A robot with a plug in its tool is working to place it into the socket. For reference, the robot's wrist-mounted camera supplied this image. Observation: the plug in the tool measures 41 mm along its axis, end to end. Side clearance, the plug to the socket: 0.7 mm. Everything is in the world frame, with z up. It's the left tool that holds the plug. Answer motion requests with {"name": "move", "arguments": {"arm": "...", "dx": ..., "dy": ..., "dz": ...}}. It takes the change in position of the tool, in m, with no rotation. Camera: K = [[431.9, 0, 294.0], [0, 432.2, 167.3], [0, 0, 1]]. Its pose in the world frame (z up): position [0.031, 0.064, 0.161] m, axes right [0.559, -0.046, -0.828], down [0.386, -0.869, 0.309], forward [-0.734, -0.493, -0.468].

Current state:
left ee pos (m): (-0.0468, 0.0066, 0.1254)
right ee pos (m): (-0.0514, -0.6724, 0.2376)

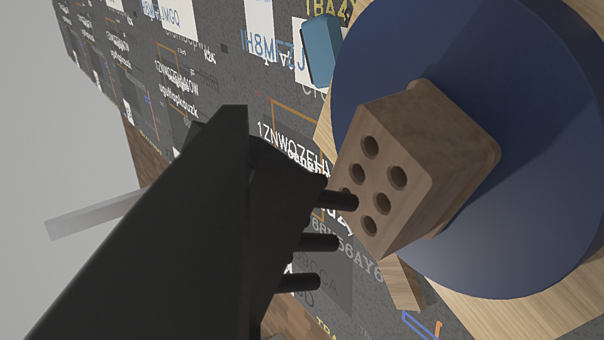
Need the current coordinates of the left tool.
(-0.0468, 0.0066, 0.1254)
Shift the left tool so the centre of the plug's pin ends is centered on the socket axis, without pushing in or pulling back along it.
{"name": "move", "arguments": {"arm": "left", "dx": -0.0027, "dy": 0.0043, "dz": 0.0000}}
